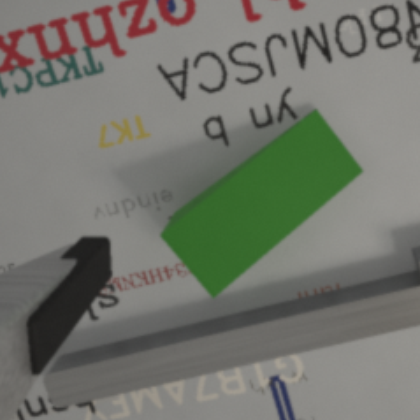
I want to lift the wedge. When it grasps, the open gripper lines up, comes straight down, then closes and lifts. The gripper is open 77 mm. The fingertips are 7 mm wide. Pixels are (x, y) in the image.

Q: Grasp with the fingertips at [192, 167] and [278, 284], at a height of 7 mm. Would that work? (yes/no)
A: yes
